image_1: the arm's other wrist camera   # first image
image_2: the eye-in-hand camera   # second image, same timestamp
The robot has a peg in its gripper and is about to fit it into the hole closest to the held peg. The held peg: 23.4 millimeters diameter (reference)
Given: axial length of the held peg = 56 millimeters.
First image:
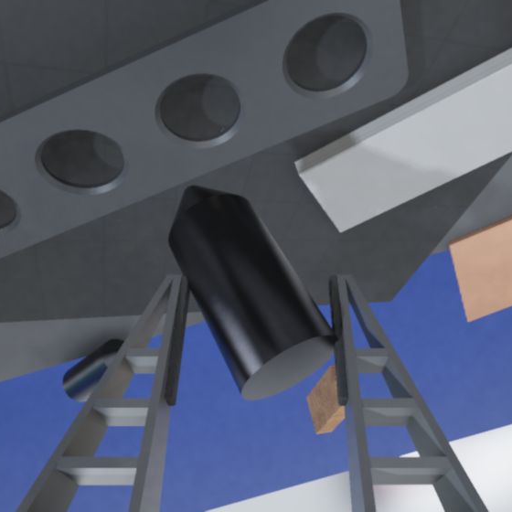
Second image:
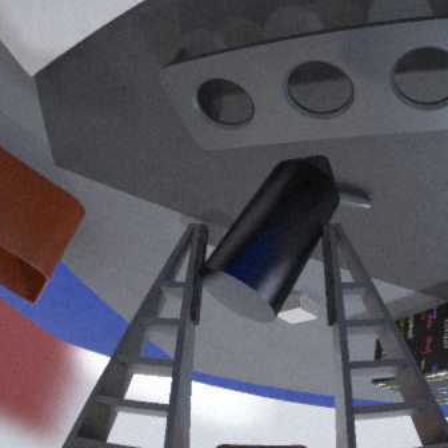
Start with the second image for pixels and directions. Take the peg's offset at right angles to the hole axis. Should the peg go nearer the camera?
Yes

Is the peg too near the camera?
No

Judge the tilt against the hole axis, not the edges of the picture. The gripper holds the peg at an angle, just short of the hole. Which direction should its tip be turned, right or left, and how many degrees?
Left, 15 degrees
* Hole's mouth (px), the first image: (201, 113)
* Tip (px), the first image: (191, 191)
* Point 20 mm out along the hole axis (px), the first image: (210, 156)
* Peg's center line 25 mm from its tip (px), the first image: (230, 259)
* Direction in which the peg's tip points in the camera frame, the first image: [-0.47, -0.71, 0.52]
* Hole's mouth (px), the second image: (318, 91)
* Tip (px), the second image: (322, 160)
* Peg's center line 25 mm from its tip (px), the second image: (289, 213)
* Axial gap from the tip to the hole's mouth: 35.0 mm
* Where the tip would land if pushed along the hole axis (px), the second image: (334, 98)
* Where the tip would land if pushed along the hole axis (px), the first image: (179, 111)
